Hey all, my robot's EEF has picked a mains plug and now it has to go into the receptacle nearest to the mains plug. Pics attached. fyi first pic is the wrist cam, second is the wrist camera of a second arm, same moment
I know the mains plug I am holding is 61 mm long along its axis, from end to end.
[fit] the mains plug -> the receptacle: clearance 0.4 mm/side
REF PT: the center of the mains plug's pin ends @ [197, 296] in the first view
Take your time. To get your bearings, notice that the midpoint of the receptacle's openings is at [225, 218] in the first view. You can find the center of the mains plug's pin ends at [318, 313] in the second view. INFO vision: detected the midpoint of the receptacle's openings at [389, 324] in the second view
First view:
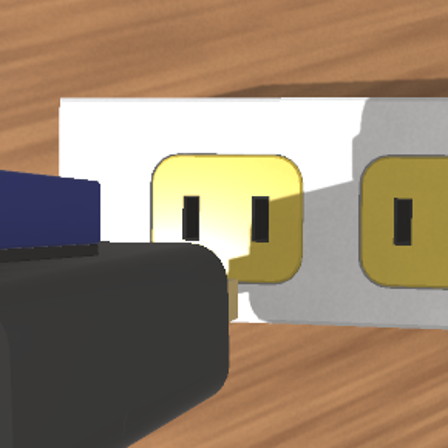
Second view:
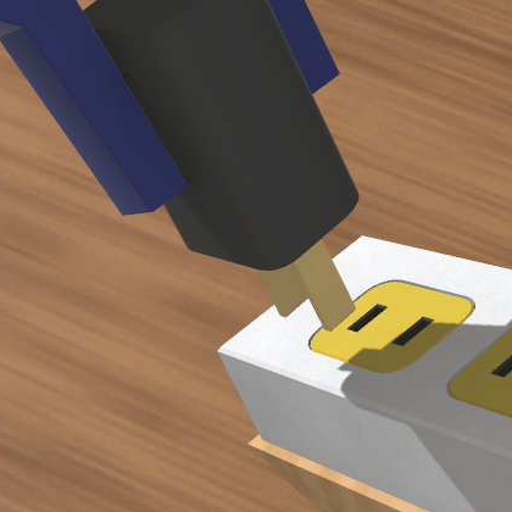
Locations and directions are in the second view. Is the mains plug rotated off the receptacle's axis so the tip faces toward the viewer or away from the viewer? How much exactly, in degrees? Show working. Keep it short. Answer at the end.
If it were straight, the mains plug would be seen about 62° from end-on
It's seen about 61° from end-on
Its rear end leans 62 - 61 = 1° toward the viewer, so its tip points away from the viewer
=> 1° away
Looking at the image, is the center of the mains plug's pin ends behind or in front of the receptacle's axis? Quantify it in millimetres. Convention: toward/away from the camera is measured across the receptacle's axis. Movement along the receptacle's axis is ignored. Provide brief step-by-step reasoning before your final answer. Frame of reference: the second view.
The second view: tip at [318, 313], receptacle at [389, 324]
The first view: tip at [197, 296], receptacle at [225, 218]
Let g be the gap along the axis, d the offset away from the second view's camera, and s the offset to the right in the second view
s ≈ -10.4 mm
In the second view it looks 6.5 mm out along the axis: 0.87 g + 0.49 d + 0.01 s = 6.5
In the first view it looks 12.4 mm across the axis (down is positive): -0.53 d - 0.85 s = 12.4
Solving: g = 11.4 mm, d = -6.7 mm
=> 6.7 mm in front
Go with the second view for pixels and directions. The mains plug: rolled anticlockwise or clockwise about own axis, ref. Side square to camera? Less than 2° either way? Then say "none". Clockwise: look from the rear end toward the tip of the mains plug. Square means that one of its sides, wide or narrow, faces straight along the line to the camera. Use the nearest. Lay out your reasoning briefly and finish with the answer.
Across its tip, its midline runs from [305, 325] to [331, 302]
Square to the camera, that would run from [301, 322] to [335, 305]
So it's rolled about 27° anticlockwise
=> anticlockwise
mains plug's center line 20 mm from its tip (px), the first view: [125, 320]
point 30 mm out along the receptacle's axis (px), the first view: [124, 222]
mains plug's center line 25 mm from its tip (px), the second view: [256, 193]
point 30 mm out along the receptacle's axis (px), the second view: [327, 179]
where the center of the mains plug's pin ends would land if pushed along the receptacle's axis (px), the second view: [342, 366]
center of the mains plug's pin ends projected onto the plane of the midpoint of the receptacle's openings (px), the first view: [229, 289]
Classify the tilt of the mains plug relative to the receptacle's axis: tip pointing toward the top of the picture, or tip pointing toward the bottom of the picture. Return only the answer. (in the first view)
up
